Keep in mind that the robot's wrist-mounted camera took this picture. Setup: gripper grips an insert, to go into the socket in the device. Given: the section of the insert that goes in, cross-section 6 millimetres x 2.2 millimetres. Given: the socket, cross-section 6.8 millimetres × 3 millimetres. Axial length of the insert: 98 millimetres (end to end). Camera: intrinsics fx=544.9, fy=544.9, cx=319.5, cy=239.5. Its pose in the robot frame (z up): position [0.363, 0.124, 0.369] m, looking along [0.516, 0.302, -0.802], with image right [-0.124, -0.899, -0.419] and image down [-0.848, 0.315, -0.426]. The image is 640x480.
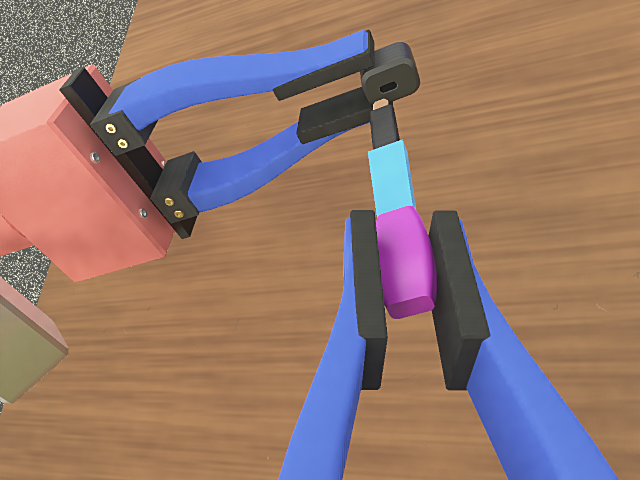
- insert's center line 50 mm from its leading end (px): (392, 184)
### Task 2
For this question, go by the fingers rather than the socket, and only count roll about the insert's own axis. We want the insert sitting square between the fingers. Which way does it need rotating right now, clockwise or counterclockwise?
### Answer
It needs rotating clockwise, by 24°.
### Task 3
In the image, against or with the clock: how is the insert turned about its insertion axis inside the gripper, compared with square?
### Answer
against the clock
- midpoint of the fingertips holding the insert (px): (399, 238)
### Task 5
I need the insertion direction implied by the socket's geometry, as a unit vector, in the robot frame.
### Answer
[0.95, 0.00, -0.30]
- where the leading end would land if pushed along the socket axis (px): (378, 90)
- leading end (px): (380, 102)
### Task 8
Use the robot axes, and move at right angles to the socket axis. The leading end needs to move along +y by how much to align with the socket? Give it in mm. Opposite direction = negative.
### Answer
-3.8
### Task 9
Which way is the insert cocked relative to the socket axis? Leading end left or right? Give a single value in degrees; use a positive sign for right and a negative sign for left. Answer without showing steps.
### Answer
0
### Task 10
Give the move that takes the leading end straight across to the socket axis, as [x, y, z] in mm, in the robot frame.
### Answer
[-0.2, -3.8, -0.7]
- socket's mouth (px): (388, 87)
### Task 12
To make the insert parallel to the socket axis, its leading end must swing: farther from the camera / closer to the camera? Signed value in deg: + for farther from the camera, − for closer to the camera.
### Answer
+1
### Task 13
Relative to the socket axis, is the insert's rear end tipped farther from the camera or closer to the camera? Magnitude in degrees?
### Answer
farther, 1 degree
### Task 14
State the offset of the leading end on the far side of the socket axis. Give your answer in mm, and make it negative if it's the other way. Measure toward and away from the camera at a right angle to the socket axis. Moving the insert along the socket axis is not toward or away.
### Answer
+0.1
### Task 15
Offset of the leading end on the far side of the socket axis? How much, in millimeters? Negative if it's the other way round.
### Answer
+0.1
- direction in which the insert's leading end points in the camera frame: [0.01, -0.68, 0.73]
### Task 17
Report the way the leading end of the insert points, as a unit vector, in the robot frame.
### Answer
[0.96, 0.00, -0.29]
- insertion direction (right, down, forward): [0.01, -0.68, 0.74]
